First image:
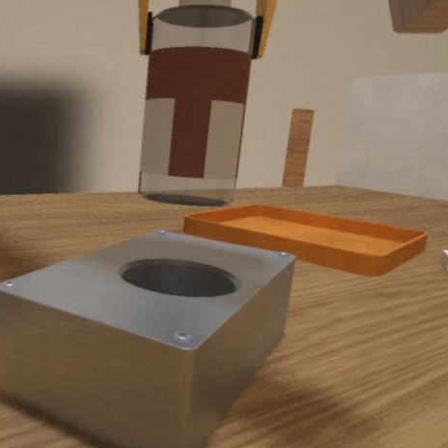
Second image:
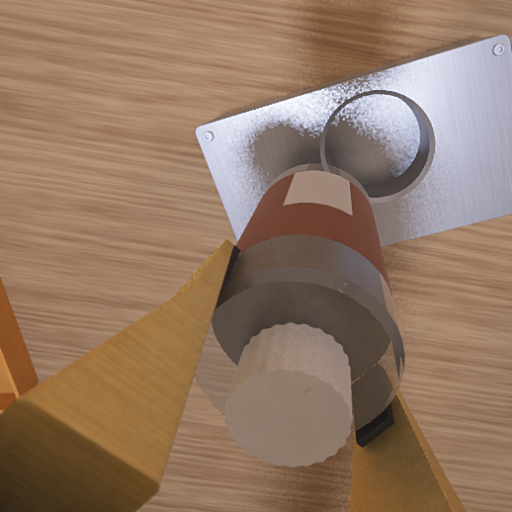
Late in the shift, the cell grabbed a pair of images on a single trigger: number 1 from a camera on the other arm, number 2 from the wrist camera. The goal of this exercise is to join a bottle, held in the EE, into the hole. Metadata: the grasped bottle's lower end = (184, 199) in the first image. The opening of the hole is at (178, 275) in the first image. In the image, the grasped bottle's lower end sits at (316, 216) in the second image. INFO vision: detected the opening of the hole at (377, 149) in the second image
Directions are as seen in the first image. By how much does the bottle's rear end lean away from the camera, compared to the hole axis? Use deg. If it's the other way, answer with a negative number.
1

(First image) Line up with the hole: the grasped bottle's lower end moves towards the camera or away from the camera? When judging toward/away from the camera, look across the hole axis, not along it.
Towards

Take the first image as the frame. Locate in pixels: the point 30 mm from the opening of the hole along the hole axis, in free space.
(185, 204)

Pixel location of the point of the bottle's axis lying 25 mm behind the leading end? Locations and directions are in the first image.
(190, 146)

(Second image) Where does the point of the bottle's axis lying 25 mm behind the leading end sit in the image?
(312, 244)

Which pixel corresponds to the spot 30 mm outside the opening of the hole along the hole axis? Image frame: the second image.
(386, 165)

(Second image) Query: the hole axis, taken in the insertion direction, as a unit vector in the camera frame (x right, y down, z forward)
[0.03, -0.31, 0.95]

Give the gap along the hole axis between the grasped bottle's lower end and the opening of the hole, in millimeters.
27

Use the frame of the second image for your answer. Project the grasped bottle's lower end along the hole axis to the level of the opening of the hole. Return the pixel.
(317, 194)

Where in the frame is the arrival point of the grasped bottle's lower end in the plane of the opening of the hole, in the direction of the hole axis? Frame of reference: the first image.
(179, 255)

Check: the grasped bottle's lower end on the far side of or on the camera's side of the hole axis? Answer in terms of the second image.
Far side

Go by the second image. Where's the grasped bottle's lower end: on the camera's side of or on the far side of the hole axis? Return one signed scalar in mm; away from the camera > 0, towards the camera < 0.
17

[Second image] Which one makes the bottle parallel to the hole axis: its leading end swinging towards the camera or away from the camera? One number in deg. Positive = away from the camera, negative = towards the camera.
1
